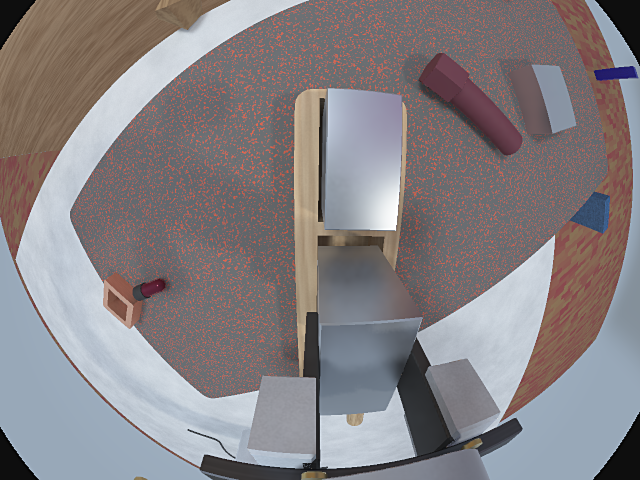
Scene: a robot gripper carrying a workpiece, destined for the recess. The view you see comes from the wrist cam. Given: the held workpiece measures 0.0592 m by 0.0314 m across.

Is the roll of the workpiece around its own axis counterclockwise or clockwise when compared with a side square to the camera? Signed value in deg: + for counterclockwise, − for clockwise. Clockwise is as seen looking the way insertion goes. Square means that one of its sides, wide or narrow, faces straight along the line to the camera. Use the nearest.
-12.9
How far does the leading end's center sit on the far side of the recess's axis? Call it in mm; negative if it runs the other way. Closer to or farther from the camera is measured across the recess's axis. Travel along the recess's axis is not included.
0
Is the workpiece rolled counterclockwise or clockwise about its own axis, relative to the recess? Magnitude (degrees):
0.7° counterclockwise
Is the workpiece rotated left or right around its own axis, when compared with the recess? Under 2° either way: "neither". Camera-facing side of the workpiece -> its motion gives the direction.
neither
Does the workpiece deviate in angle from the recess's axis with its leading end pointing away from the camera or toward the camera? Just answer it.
toward
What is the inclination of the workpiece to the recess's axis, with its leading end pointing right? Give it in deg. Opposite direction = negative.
+0.5
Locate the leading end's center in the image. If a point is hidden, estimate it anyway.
(345, 293)
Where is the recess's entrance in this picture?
(348, 288)
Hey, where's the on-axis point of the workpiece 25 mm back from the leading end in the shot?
(350, 321)
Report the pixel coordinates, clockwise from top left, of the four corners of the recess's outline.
(317, 235), (384, 236), (371, 328), (316, 329)
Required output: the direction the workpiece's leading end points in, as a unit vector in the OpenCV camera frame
[0.00, -0.34, 0.94]
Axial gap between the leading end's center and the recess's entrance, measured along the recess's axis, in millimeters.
4 mm
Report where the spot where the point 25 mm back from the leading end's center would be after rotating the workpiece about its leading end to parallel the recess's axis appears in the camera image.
(350, 320)
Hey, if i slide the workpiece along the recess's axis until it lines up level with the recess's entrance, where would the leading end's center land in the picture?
(344, 289)
